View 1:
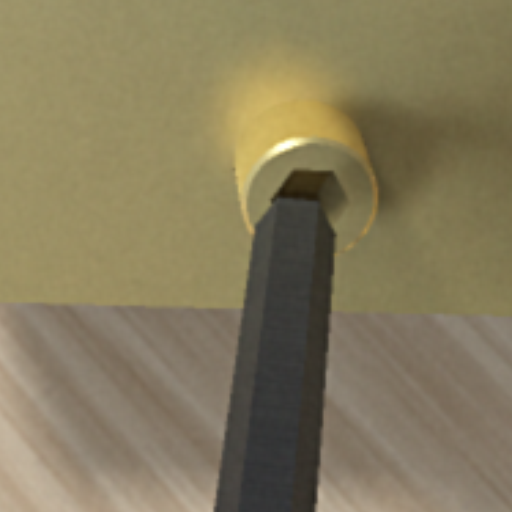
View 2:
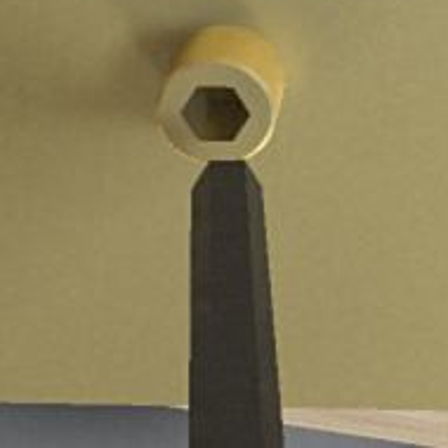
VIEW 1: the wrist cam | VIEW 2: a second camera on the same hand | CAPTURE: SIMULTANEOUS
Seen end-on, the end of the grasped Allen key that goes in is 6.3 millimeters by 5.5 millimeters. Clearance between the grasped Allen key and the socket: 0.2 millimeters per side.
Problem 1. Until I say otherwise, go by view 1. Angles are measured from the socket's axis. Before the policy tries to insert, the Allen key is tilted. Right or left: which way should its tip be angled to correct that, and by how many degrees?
Left, 10 degrees
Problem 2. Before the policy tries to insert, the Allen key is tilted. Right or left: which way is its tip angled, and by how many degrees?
Right, 10 degrees
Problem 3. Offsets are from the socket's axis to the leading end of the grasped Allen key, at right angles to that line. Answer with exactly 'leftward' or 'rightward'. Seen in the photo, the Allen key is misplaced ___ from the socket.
leftward
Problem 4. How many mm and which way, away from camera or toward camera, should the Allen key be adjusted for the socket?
3.0 mm away from the camera.
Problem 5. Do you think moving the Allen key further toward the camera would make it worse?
Yes
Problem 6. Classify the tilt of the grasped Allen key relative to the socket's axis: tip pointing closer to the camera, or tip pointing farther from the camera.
Closer
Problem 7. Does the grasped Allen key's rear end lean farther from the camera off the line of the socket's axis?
Yes
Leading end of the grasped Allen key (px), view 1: [295, 227]
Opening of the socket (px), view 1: [310, 202]
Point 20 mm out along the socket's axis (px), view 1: [341, 330]
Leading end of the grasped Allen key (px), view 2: [226, 186]
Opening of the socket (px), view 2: [215, 113]
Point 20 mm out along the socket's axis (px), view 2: [179, 227]
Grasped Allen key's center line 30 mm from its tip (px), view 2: [233, 365]
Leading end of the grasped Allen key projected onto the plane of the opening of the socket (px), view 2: [240, 137]
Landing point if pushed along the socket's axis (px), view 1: [284, 174]
